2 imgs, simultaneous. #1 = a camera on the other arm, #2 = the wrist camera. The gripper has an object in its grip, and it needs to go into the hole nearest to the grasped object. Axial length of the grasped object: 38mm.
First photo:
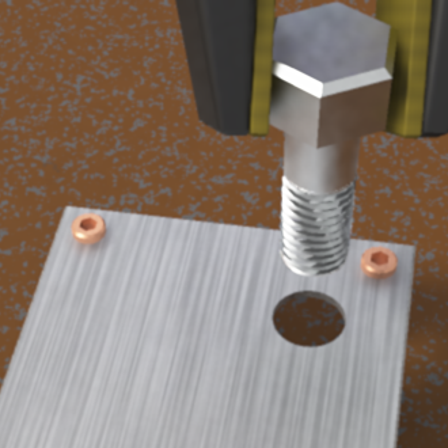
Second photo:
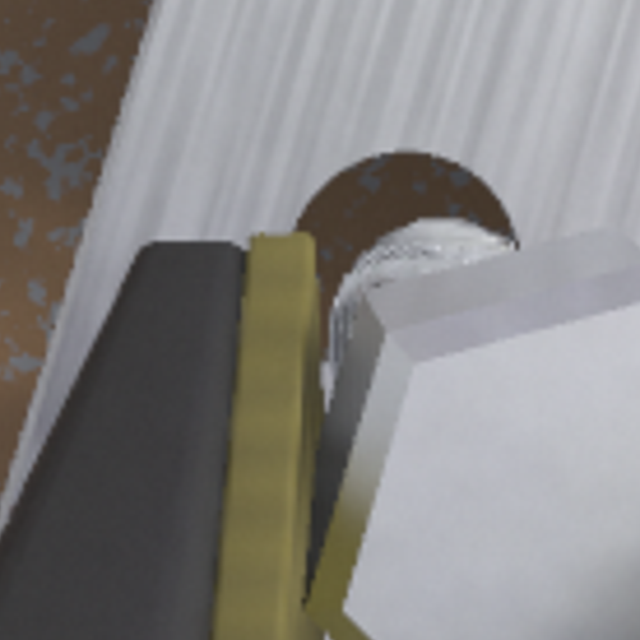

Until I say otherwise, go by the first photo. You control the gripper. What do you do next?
It's lined up and straight, so guide it straight in.
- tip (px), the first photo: [313, 253]
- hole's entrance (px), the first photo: [309, 318]
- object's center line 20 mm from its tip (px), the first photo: [321, 150]
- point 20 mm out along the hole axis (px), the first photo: [316, 228]
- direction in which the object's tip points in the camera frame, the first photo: [0.06, 0.62, 0.78]
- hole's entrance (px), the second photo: [403, 271]
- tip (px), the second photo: [439, 333]
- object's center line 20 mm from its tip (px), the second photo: [505, 428]
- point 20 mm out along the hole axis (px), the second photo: [456, 350]
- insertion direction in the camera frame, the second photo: [-0.14, 0.08, 0.99]
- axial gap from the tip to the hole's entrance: 14.5 mm
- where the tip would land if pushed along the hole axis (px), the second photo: [403, 278]
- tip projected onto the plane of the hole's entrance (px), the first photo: [308, 316]
